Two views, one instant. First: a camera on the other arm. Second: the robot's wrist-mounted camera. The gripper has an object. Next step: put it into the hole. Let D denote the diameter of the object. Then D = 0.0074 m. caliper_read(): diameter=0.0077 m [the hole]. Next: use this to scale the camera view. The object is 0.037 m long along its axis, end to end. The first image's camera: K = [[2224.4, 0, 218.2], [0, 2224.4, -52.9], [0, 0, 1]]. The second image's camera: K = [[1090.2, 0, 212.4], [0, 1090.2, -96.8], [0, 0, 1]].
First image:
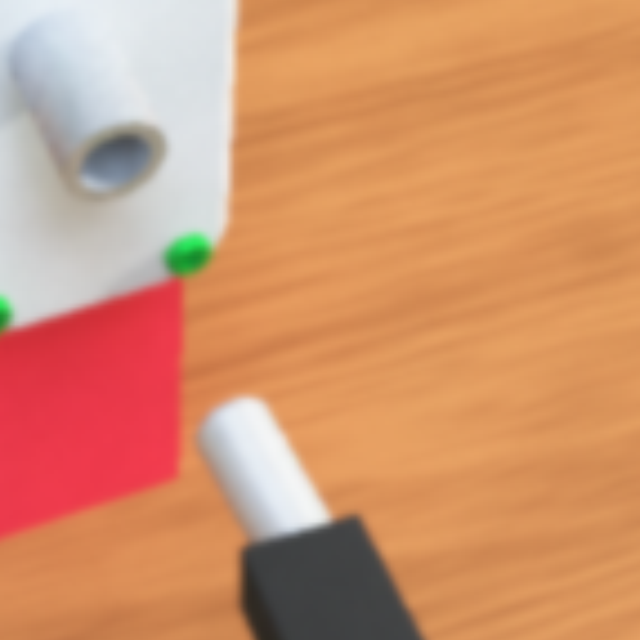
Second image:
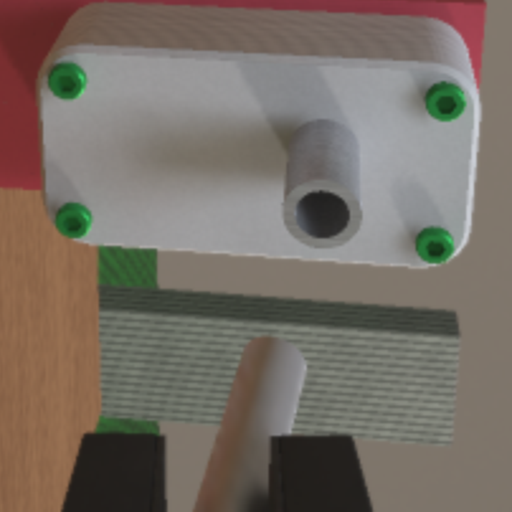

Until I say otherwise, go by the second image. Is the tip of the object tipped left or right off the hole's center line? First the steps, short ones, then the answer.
Tip at (275, 355)
20 mm back along its center line: (233, 508)
If it were straight, that would be at (263, 498)
The difference has a component of 30.0 px left
At about 10.27 px/mm, that's 30.0 / 10.27 = 2.9 mm
Its back end leans asin(2.9 / 20) = 8° that way, so its tip points right
Answer: right
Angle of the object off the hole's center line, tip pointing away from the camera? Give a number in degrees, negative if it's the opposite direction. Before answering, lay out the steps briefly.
If it were straight, the object would be seen about 40° from end-on
It's seen about 47° from end-on
Its back end leans 47 - 40 = 7° away from the camera, so its tip points toward the camera
Answer: -7
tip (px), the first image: (224, 416)
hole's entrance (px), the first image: (115, 162)
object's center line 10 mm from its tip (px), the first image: (276, 508)
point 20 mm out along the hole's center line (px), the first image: (191, 313)
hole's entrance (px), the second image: (322, 214)
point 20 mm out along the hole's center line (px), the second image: (318, 309)
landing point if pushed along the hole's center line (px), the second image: (288, 211)
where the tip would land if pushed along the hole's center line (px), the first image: (114, 193)
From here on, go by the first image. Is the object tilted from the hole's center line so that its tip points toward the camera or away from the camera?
toward
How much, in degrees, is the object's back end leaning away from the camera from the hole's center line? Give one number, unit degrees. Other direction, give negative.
10
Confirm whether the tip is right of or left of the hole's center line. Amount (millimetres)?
1.5 mm left
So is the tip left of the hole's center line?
yes
